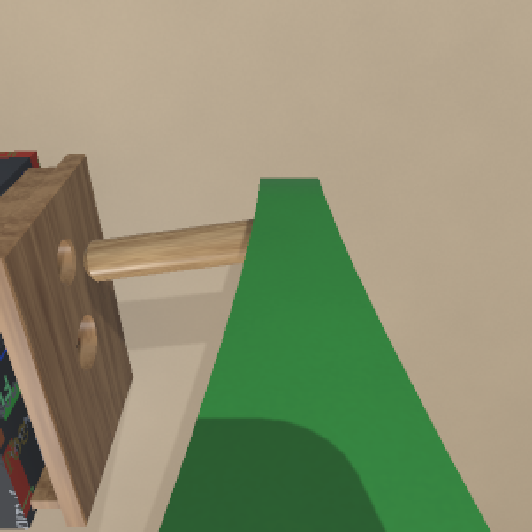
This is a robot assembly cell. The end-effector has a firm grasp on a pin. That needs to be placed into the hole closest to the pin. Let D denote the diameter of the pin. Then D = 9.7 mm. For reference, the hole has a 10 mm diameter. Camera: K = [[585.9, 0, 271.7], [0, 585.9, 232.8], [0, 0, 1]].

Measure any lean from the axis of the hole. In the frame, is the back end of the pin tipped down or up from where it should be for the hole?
up
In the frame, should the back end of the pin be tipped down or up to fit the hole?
down
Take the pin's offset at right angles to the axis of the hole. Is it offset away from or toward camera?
Away
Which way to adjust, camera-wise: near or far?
Near.
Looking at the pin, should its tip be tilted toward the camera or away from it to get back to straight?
toward
